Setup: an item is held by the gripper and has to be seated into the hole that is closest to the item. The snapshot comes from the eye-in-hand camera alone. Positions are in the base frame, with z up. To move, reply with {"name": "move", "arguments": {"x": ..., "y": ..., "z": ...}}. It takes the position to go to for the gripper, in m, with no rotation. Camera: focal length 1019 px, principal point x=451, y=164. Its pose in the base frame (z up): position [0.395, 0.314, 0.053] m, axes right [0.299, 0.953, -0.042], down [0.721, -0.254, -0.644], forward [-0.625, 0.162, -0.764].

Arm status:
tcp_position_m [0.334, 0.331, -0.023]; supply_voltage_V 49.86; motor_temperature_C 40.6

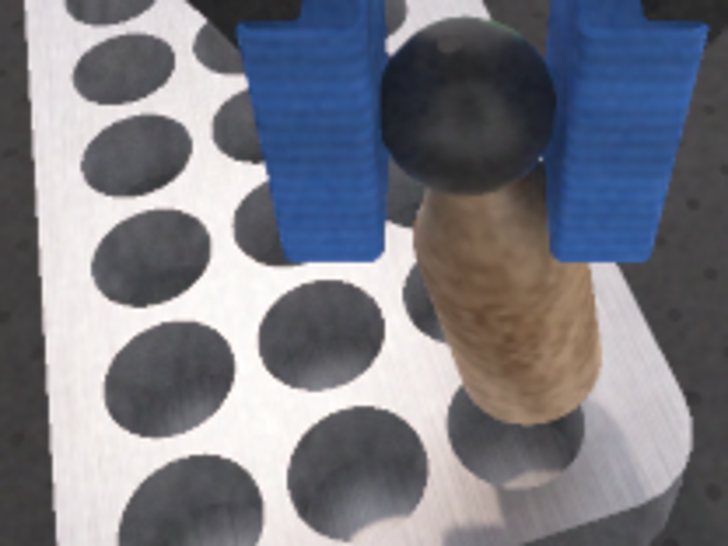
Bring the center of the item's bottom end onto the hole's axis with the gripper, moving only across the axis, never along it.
{"name": "move", "arguments": {"x": 0.336, "y": 0.328, "z": -0.023}}
